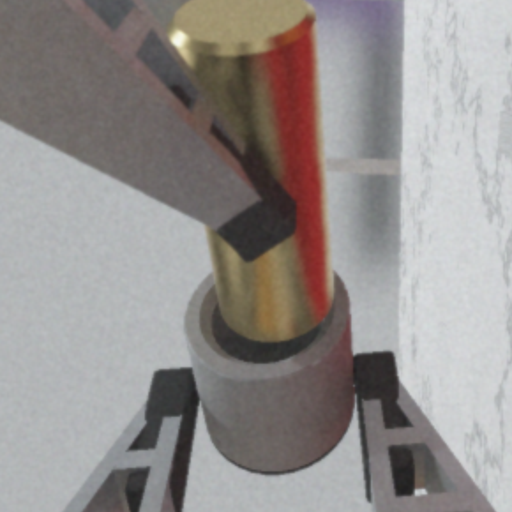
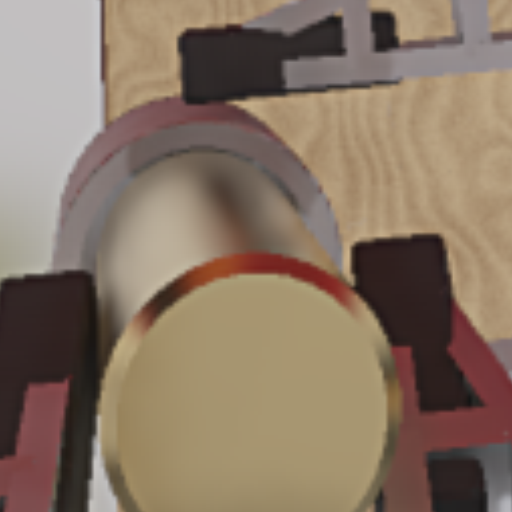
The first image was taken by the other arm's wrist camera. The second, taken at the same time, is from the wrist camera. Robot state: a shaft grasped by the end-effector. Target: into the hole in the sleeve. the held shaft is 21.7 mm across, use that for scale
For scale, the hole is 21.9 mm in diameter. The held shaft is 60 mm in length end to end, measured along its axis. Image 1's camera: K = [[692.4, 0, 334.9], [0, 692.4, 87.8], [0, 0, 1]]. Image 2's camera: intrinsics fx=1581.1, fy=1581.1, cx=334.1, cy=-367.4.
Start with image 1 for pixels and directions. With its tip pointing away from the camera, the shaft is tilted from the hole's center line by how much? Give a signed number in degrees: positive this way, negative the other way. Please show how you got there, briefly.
Tip at [277, 298]
50 mm back along its center line: [248, 69]
If it were straight, that would be at [248, 69]
The difference has a component of 0.0 px closer to the camera
At about 3.21 px/mm, that's 0.0 / 3.21 = 0.0 mm
Its rear end leans asin(0.0 / 50) = 0° that way
Answer: 0
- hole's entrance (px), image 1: [267, 307]
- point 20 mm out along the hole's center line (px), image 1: [256, 229]
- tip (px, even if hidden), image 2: [199, 255]
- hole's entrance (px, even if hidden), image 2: [199, 272]
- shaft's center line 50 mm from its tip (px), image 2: [241, 381]
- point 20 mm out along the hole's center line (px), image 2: [212, 314]
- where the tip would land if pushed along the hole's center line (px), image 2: [197, 251]
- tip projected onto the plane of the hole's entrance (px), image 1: [278, 307]
